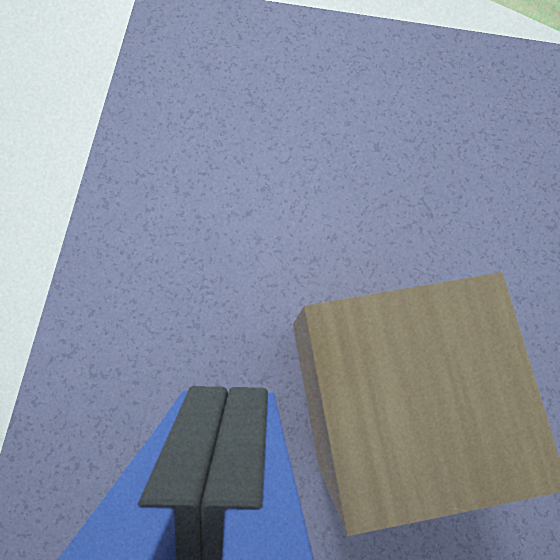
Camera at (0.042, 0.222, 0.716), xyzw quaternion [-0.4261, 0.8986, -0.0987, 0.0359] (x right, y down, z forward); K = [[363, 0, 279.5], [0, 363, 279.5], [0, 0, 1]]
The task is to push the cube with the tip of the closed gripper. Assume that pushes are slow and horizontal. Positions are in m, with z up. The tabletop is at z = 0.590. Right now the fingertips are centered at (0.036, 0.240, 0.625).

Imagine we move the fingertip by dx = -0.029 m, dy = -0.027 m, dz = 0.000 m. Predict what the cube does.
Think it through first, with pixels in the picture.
The push goes from (228, 425) to (394, 449).
In the picture, it goes mostly right.
The center of mass is at (395, 385). Projected to the push's height, it's at (410, 389).
The push's line passes below the center of mass.
Pushing right, below the center of mass, turns it counterclockwise.
Answer: It slides, and turns counterclockwise by about 25° (seen from above).

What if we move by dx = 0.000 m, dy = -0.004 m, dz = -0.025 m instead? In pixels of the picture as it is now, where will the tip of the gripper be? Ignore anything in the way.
(249, 401)

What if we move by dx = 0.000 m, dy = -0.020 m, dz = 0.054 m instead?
(319, 392)

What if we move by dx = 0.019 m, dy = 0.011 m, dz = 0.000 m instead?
(143, 392)
